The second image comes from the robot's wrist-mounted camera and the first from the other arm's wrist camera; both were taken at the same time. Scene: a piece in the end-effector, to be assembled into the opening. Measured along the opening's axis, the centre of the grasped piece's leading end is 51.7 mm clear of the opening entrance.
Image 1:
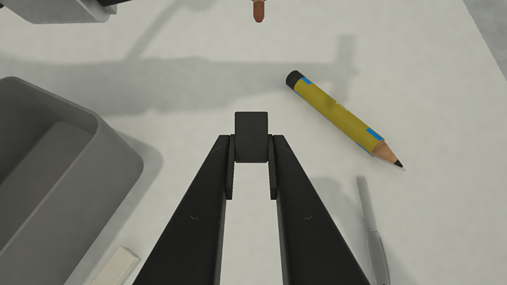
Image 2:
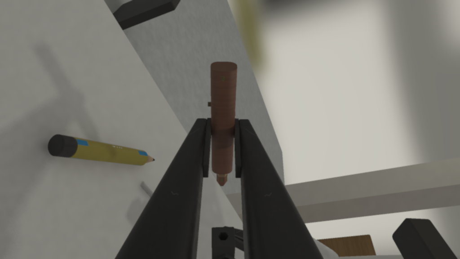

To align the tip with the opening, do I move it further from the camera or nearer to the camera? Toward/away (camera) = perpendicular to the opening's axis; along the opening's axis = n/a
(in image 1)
Nearer
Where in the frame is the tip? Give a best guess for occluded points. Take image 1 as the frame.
[258, 21]
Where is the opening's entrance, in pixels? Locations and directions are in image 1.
[251, 115]
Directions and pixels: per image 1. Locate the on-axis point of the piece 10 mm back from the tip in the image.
[258, 3]
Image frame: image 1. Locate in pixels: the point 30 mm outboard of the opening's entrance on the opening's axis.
[251, 59]
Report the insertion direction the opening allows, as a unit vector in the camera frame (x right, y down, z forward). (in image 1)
[0.00, 0.99, -0.11]
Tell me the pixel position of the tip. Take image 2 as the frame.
[221, 184]
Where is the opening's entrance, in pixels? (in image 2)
[223, 236]
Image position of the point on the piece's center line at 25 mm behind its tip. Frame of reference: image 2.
[222, 155]
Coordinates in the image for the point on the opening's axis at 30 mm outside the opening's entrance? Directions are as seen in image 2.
[223, 210]
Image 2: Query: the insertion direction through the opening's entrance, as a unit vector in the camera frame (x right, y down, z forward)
[-0.03, 0.79, 0.61]
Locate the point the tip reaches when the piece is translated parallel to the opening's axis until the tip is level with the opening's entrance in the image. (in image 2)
[220, 231]
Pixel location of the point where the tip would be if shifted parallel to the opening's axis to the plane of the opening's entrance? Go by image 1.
[259, 115]
